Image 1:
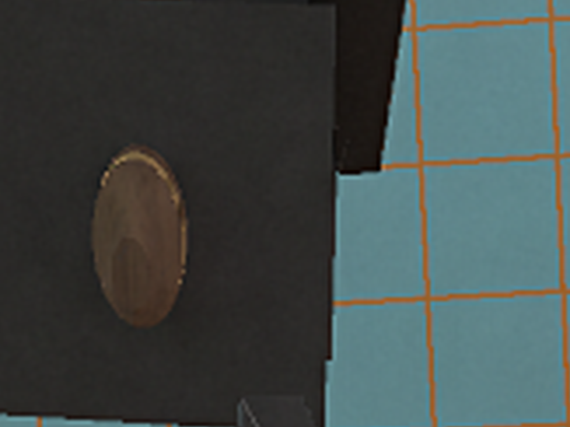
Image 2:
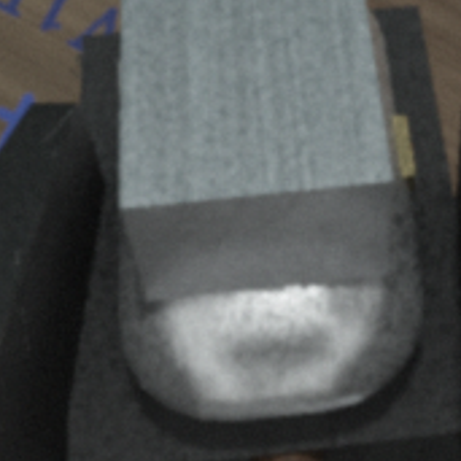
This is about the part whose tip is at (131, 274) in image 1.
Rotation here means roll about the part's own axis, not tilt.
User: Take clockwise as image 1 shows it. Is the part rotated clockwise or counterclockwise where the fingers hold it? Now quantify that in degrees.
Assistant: Clockwise, 7°
